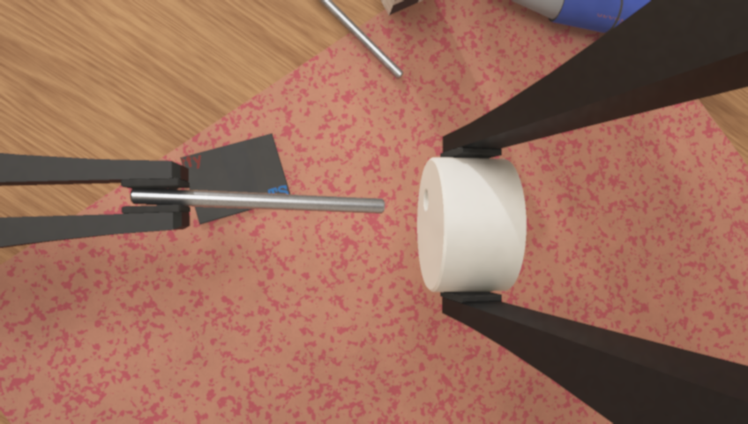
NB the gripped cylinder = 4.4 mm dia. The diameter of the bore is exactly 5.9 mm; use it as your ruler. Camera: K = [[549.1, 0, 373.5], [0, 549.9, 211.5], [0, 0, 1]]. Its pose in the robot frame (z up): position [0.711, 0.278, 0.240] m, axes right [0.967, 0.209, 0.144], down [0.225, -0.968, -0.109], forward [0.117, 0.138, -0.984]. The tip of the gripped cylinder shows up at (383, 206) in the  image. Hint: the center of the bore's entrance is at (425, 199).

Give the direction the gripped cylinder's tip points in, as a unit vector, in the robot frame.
[0.98, 0.20, -0.06]

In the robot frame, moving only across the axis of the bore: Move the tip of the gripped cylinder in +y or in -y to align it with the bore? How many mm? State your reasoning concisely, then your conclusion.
Move down in the image ≈ -1.9 mm, along [0.22, -0.97, -0.13]
Move away from the camera ≈ -1.2 mm, along [0.01, 0.13, -0.99]
y: -1.9 × -0.97 + -1.2 × 0.13 = 1.7 mm
Answer: 1.7 mm +y

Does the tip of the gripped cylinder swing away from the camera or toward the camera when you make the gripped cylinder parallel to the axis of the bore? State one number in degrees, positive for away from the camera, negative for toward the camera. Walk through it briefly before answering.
If it were straight, the gripped cylinder would be seen about 83° from end-on
It's seen about 77° from end-on
Its tail end leans 83 - 77 = 6° toward the camera, so its tip points away from the camera
Answer: -6

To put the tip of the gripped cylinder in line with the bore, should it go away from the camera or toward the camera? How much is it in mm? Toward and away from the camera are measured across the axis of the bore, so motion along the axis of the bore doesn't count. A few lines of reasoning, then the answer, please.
Tip at (383, 206), bore at (425, 199)
Gap along the axis ≈ 11.9 mm
Pushed straight in, it lands at (425, 206)
Its miss has a component of 0.8 px away from the camera
Scale that way ≈ 0.7 px/mm
Offset = 0.8 / 0.7 = 1.1 mm
Answer: 1.1 mm toward

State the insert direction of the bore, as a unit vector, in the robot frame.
[0.98, 0.22, 0.04]

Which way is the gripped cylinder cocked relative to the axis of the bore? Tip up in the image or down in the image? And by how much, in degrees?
2° down

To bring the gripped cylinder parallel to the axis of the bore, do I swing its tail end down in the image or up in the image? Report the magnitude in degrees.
2° down

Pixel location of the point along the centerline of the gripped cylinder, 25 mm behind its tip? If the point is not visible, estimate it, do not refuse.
(294, 202)

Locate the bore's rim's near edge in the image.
(428, 199)

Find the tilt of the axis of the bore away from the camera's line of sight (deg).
79

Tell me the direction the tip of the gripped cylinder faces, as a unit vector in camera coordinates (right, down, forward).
[0.98, 0.04, 0.20]

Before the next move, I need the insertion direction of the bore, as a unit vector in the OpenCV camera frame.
[0.99, 0.01, 0.11]

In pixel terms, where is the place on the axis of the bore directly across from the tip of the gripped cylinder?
(384, 199)
